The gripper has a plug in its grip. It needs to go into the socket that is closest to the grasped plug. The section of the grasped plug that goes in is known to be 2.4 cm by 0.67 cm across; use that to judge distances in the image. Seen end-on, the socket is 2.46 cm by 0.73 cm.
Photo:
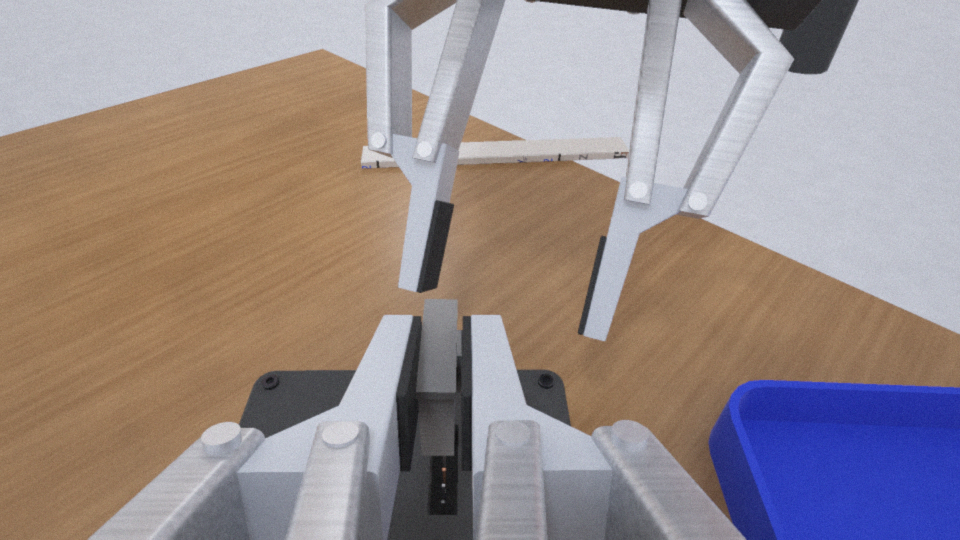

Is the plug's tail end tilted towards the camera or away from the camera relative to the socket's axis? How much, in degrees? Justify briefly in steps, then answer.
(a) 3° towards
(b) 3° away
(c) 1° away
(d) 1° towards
Lower end at (440, 408)
20 mm back along its center line: (438, 346)
If it were straight, that would be at (436, 350)
The difference has a component of 4.6 px away from the camera
At about 3.85 px/mm, that's 4.6 / 3.85 = 1.2 mm
Its tail end leans asin(1.2 / 20) = 3° that way, so its lower end points towards the camera
Answer: b
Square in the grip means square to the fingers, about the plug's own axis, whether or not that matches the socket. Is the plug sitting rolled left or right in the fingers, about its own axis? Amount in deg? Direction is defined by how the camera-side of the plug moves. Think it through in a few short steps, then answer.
Across its lower end, its midline runs from (425, 408) to (454, 408)
Square in the fingers, that would run from (425, 408) to (454, 408)
So it's rolled about 0°
Answer: 0°
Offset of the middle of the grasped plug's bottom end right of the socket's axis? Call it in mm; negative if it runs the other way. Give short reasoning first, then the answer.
Lower end at (440, 408), socket at (443, 466)
Gap along the axis ≈ 26.0 mm
Pushed straight in, it lands at (443, 466)
Its miss has a component of 0.2 px left
Scale that way ≈ 3.9 px/mm
Offset = 0.2 / 3.9 = 0.1 mm
Answer: -0.1
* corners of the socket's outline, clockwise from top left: (432, 424), (458, 424), (457, 514), (426, 515)
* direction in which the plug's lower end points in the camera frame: [-0.03, 0.79, 0.61]
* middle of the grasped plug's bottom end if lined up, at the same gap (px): (440, 408)
